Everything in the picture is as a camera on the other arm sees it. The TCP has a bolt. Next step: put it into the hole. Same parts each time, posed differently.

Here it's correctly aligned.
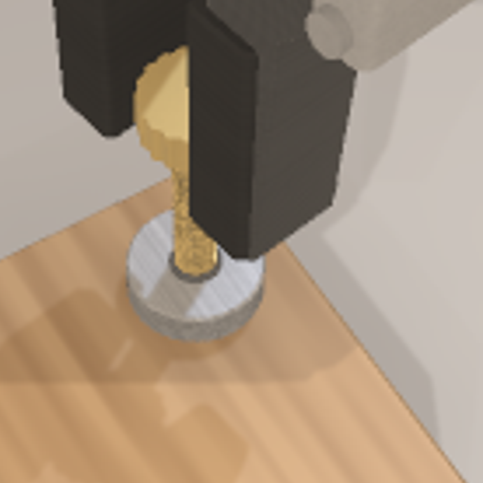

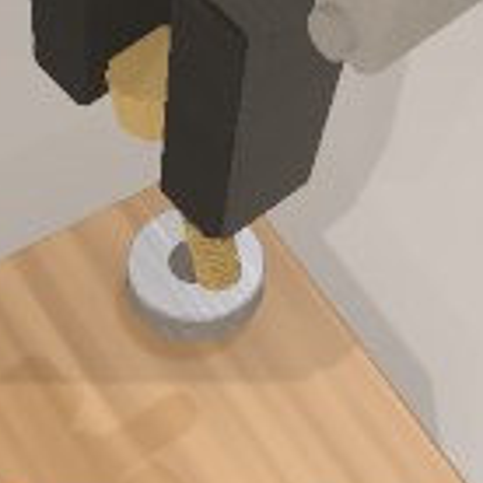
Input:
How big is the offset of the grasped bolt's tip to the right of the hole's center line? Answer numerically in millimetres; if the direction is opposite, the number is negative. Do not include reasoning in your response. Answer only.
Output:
3.3
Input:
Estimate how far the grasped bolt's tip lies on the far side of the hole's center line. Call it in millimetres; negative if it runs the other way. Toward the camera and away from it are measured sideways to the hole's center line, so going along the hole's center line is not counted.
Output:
-10.3
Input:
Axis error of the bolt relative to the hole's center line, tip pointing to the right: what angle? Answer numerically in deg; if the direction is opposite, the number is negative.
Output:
11
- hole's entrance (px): (195, 260)
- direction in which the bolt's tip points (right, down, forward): [0.21, 0.59, 0.78]
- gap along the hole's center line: 10.9 mm

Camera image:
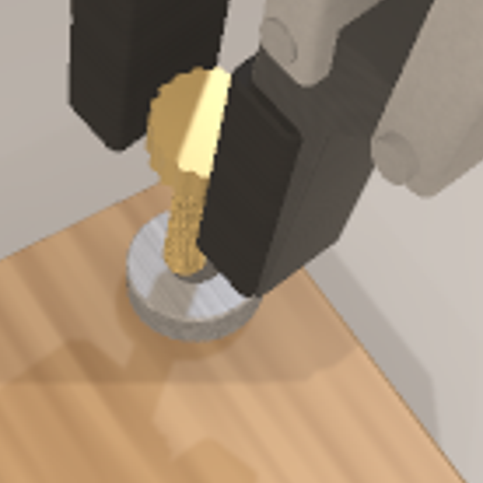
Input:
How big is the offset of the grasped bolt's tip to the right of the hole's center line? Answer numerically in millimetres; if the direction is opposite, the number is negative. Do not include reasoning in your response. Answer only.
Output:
-1.5
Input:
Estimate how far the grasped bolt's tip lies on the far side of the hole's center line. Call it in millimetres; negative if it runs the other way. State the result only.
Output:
-1.5
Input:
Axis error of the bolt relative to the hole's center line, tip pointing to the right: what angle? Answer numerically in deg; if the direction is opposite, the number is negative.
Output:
-6
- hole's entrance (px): (195, 260)
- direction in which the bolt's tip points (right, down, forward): [-0.08, 0.27, 0.96]
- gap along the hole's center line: 3.1 mm

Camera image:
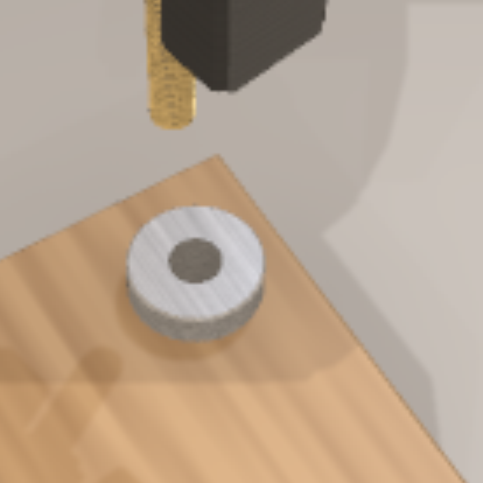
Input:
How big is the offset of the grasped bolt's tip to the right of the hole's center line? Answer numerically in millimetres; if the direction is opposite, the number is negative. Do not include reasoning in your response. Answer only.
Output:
-2.8
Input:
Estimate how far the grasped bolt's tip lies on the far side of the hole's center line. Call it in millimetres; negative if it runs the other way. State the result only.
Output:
5.3
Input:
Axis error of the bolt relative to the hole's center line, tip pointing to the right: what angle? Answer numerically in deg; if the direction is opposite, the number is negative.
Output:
0
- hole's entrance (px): (195, 260)
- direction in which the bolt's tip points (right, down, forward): [0.02, 0.40, 0.91]
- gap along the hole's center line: 23.5 mm
